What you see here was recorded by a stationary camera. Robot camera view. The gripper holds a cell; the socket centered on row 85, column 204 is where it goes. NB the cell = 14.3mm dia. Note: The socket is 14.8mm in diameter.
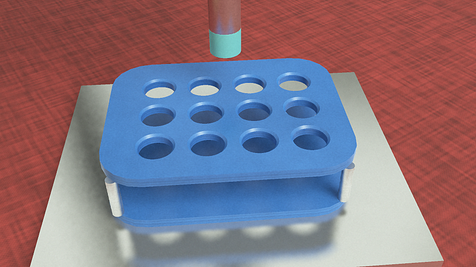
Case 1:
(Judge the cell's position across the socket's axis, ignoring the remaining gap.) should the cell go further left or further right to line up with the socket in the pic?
further left
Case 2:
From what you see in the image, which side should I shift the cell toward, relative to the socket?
The left
